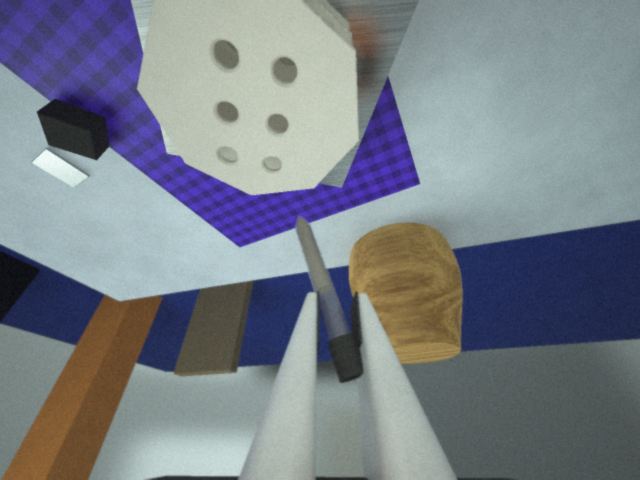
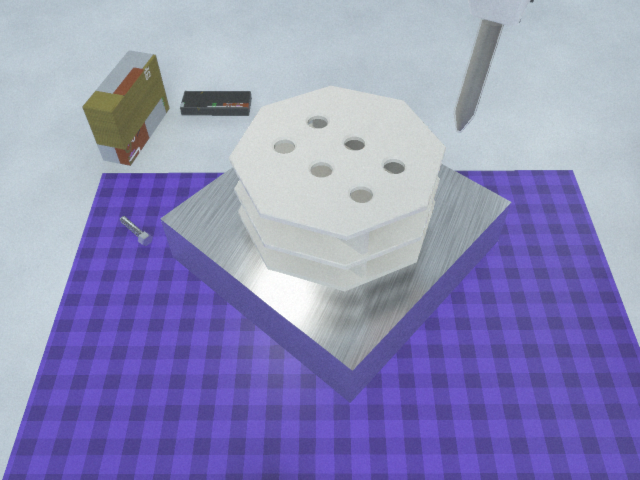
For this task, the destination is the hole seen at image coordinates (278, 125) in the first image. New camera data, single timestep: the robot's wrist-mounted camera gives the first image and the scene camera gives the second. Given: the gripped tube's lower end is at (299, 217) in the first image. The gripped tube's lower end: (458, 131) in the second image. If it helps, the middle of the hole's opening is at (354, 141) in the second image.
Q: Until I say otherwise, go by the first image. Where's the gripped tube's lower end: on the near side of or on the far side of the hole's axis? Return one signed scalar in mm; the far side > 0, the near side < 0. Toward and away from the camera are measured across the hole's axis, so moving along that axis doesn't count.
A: 40
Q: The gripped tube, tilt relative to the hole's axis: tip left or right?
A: Left
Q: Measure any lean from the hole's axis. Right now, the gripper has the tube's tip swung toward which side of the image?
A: Left
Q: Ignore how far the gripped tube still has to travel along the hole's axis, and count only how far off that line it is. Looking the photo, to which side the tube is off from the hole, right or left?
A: Right
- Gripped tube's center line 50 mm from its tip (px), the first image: (328, 302)
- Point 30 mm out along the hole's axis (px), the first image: (269, 166)
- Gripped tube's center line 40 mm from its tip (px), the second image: (488, 33)
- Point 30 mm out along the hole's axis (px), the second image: (357, 85)
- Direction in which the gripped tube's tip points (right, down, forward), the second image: [-0.14, 0.80, 0.58]
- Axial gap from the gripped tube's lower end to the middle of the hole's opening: 16 mm
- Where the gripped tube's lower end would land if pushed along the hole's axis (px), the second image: (452, 161)
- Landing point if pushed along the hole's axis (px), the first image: (300, 195)
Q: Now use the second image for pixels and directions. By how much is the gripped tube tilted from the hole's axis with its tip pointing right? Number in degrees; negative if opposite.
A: -6
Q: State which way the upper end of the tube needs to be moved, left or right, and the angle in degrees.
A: Left, 6 degrees
